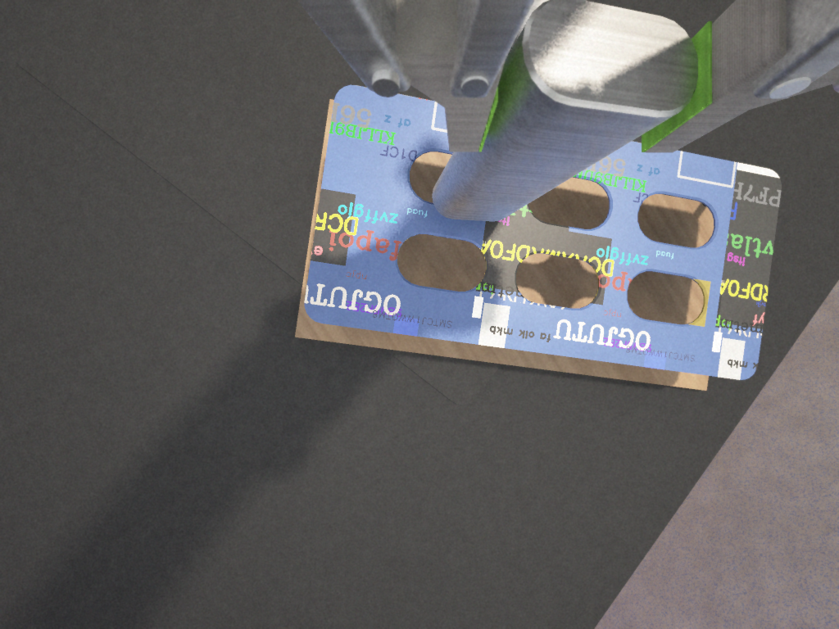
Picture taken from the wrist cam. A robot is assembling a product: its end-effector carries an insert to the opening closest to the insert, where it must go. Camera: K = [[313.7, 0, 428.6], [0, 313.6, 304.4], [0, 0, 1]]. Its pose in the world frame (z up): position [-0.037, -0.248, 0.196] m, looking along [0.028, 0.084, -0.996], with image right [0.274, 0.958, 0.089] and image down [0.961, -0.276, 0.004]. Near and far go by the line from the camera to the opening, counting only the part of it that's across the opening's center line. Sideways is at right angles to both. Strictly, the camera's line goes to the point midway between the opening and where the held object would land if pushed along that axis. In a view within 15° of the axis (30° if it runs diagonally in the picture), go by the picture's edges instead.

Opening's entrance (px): [454, 179]
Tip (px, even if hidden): [472, 199]
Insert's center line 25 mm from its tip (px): [493, 179]
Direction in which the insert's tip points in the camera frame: [-0.18, -0.02, 0.98]
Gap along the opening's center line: 9.0 mm
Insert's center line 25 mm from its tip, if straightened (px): [487, 177]
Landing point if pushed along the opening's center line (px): [468, 205]

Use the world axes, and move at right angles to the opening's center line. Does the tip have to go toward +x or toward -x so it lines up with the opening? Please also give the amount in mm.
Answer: 13.8 mm -x

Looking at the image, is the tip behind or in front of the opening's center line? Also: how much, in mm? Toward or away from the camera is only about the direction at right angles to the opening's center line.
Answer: 7.4 mm in front

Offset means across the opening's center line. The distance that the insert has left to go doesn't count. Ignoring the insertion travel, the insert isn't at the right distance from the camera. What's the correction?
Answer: Move it farther from the camera.

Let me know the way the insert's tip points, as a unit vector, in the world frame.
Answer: [-0.04, -0.09, -1.00]

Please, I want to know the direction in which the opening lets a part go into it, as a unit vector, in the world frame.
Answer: [0.00, 0.00, -1.00]

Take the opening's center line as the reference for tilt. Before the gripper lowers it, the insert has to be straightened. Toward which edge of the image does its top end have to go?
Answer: Left

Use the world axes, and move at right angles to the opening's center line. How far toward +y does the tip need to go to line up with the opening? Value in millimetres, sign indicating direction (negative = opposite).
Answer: -3.5

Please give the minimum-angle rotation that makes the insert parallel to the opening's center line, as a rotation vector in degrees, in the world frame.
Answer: [5, -2, 0]

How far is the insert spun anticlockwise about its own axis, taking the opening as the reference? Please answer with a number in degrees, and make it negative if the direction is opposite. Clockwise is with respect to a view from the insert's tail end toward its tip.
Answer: 8

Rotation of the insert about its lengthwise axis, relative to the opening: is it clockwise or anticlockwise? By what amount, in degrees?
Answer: 8° anticlockwise

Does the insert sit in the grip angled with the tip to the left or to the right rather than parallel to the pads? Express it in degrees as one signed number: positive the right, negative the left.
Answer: -11
